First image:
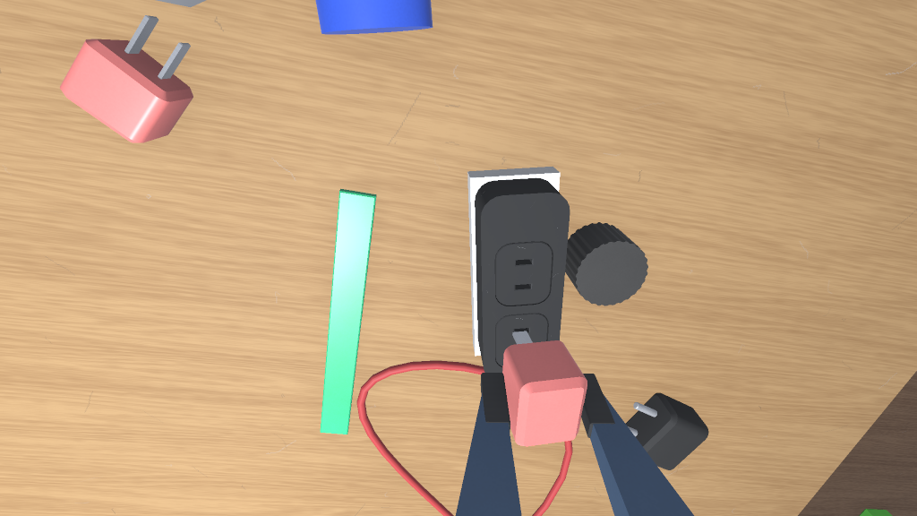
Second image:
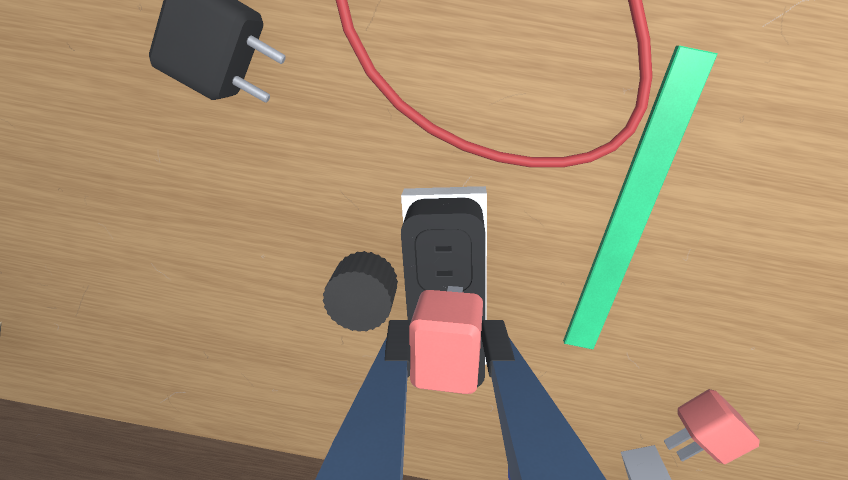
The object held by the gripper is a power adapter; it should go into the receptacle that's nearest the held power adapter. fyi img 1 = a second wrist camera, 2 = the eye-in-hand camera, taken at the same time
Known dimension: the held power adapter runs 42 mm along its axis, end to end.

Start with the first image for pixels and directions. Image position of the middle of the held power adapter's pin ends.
[518, 344]
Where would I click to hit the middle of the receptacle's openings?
[521, 341]
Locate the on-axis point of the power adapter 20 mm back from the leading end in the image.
[532, 374]
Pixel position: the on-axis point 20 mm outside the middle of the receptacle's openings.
[531, 369]
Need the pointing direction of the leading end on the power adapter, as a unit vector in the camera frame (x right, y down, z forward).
[-0.17, -0.43, 0.89]
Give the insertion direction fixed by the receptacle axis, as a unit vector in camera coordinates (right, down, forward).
[-0.08, -0.44, 0.90]
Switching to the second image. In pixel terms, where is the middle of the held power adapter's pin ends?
[455, 300]
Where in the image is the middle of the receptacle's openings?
[443, 261]
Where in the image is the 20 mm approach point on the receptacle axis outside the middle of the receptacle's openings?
[441, 282]
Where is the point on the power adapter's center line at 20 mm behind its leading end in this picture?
[450, 326]
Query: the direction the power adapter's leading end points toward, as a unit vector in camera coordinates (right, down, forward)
[0.17, -0.39, 0.90]
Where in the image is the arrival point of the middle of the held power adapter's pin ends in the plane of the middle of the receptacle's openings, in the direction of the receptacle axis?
[455, 282]
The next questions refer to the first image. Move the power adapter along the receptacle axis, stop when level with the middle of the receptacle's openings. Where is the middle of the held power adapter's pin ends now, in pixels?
[511, 323]
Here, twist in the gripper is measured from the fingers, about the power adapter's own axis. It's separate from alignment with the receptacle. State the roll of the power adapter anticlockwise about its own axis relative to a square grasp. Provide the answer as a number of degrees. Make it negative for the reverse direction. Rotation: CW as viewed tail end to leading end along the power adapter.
0
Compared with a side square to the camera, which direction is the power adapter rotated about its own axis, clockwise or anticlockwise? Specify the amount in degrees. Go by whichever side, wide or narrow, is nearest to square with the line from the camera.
25° clockwise
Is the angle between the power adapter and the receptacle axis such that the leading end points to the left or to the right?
left
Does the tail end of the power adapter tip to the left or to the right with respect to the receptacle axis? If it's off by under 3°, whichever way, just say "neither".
right
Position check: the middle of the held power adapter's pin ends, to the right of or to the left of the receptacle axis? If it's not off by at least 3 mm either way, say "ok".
ok
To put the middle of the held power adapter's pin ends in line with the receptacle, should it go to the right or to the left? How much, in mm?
1.9 mm right
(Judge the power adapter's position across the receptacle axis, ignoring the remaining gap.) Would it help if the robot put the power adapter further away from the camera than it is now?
Yes
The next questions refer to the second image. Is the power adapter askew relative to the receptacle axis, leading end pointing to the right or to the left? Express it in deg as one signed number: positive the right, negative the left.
5
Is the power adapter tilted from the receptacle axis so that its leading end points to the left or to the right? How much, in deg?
5° right
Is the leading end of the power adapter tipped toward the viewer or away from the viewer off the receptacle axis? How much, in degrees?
0°
